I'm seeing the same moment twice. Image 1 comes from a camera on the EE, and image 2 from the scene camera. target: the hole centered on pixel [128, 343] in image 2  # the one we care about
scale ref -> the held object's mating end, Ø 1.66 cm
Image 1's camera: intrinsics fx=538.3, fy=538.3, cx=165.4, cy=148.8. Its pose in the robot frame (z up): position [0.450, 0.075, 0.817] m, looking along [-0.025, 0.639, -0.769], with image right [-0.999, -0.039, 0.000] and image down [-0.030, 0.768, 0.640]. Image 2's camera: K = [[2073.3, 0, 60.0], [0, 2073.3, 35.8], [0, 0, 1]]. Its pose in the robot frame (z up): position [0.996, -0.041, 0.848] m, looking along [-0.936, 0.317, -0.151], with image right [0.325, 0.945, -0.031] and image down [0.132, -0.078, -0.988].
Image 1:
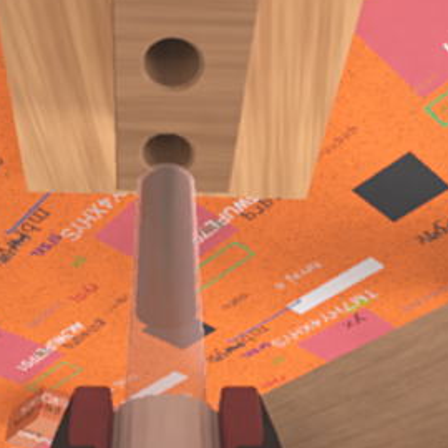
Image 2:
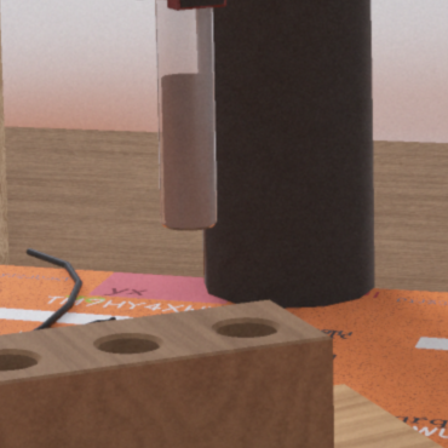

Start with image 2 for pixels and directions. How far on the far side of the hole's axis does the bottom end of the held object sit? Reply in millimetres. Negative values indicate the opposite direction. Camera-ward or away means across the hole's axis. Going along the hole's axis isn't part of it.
6.0

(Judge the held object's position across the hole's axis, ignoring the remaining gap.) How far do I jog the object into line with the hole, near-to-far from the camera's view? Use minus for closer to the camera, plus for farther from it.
-6.0 mm

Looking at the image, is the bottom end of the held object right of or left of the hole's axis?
right
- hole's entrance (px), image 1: [171, 65]
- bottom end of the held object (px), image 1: [165, 182]
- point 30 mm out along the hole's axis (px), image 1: [172, 121]
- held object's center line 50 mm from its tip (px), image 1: [165, 336]
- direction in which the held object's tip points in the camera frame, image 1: [0.00, -0.64, 0.77]
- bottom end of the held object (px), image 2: [188, 224]
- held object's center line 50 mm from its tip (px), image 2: [184, 56]
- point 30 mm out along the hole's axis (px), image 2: [125, 243]
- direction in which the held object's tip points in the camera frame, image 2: [0.03, 0.99, 0.15]
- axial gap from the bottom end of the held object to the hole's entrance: 33.9 mm
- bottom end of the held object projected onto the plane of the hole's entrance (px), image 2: [191, 336]
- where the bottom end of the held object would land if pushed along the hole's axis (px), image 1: [165, 114]
